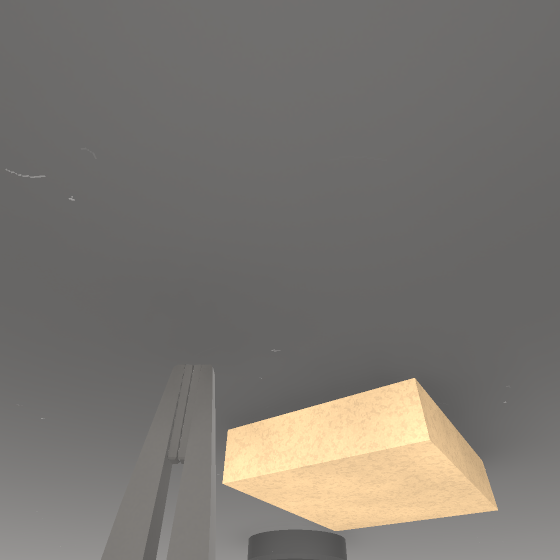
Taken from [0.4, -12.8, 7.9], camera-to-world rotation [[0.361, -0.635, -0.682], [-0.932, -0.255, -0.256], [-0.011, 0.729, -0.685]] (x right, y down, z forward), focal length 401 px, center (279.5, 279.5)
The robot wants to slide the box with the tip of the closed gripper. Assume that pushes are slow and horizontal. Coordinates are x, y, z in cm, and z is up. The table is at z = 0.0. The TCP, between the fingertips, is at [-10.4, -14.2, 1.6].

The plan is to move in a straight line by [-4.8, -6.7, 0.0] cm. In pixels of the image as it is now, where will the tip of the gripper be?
[327, 453]

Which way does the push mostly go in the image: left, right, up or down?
right

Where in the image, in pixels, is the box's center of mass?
[366, 471]

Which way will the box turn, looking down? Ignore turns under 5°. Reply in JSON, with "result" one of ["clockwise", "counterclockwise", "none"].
{"result": "none"}
